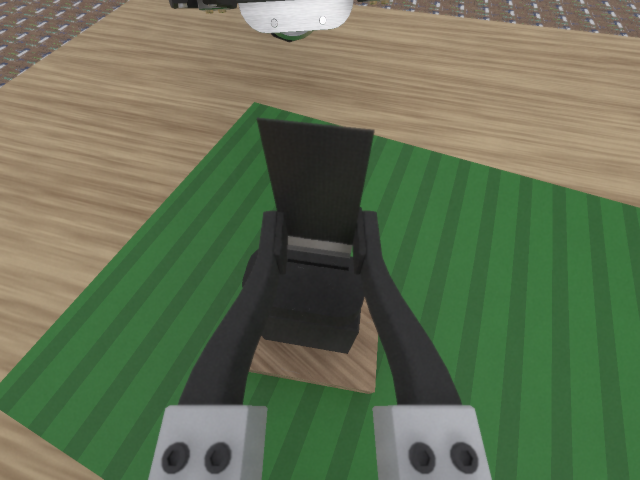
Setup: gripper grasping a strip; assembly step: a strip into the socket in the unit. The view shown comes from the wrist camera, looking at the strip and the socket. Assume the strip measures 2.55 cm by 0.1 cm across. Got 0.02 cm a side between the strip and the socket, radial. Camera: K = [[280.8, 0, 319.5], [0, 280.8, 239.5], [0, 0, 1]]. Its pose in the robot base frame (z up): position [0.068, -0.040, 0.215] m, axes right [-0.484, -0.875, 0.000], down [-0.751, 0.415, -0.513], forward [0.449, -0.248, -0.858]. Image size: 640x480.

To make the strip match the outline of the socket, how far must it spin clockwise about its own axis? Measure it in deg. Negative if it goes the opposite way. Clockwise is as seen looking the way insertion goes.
0
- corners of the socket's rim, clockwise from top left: (288,258), (348,267), (348,270), (287,261)
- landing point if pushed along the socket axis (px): (317,264)

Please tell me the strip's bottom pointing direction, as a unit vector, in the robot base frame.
[0.00, 0.00, -1.00]
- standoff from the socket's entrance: 10 mm

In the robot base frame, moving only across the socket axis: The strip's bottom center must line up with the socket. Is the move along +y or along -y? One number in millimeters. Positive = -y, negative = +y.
0
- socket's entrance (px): (317,264)

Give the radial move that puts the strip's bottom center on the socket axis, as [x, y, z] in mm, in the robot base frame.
[-0.1, 0.0, 0.0]

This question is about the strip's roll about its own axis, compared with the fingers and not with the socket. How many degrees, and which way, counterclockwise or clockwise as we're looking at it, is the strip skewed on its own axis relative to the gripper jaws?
9 degrees clockwise

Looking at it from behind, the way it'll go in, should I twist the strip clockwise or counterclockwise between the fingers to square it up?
counterclockwise
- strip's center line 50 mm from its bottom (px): (315,152)
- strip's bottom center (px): (317,252)

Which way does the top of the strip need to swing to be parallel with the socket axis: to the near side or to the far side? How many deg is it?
0 degrees

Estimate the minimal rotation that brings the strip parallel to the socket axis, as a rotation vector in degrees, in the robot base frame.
[0, 0, 0]
